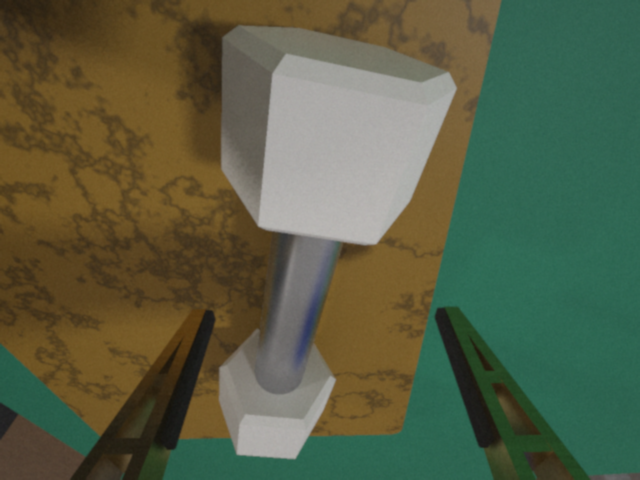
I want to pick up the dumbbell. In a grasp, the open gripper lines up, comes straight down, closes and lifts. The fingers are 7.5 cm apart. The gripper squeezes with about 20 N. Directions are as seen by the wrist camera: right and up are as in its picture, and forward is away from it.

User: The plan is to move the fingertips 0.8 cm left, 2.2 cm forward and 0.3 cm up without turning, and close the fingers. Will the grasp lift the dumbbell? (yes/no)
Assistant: yes
